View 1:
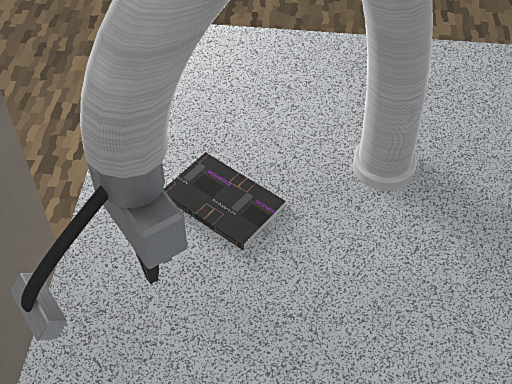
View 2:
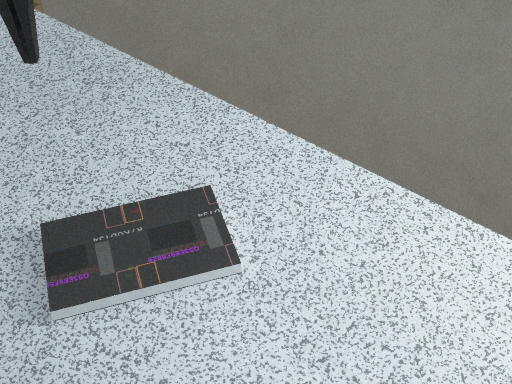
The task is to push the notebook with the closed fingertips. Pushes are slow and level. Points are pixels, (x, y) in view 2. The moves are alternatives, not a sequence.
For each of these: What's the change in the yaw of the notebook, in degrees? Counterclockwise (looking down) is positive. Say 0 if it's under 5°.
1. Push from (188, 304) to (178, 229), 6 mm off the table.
33
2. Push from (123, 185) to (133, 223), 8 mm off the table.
0
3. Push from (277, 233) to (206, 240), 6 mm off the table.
0
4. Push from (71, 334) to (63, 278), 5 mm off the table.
-19
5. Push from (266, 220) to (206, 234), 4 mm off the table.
0
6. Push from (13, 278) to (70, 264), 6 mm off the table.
0
